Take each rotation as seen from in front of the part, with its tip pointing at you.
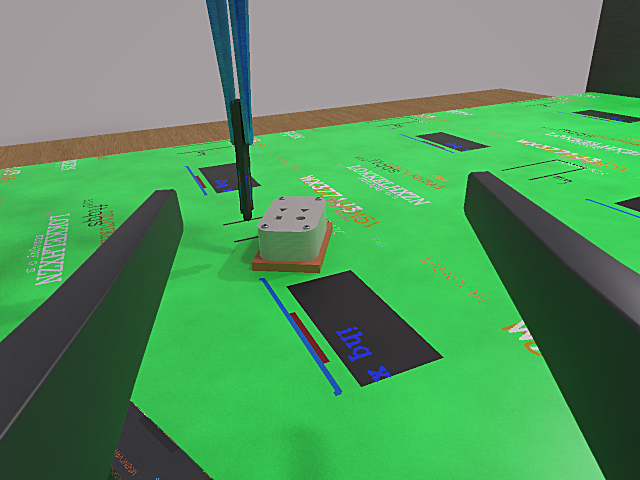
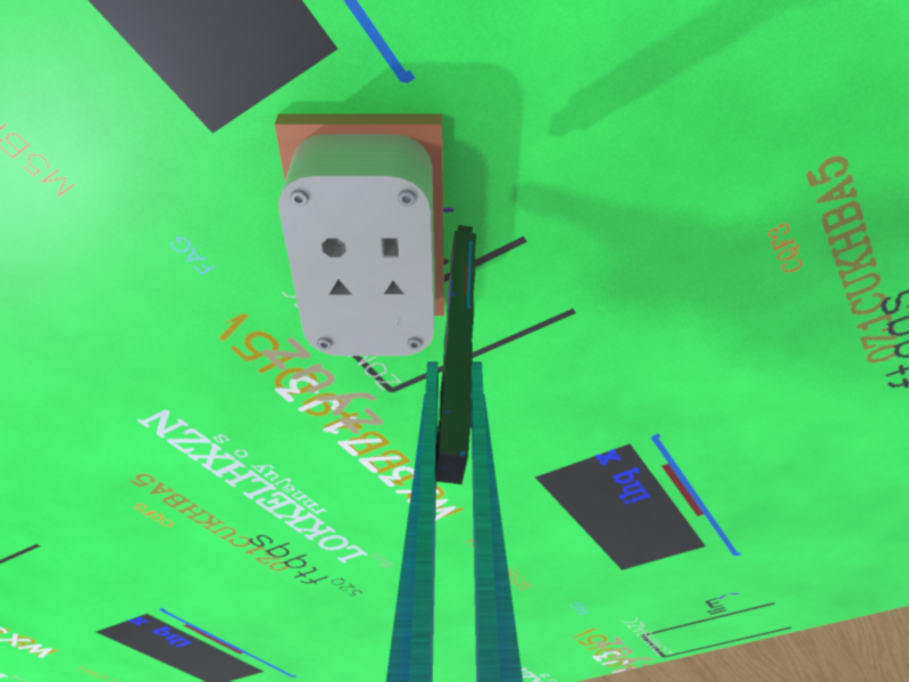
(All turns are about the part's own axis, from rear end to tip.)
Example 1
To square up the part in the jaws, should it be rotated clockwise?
yes
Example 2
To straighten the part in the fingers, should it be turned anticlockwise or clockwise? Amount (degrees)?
clockwise, 7°
